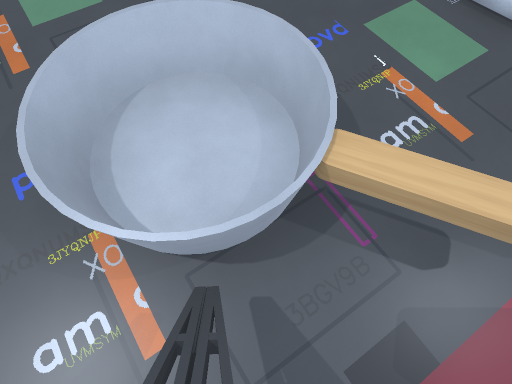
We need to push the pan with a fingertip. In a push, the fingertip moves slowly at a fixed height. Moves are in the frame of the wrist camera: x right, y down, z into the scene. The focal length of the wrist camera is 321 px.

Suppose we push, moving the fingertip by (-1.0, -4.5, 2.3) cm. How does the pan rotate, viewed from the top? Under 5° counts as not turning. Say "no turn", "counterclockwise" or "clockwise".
no turn
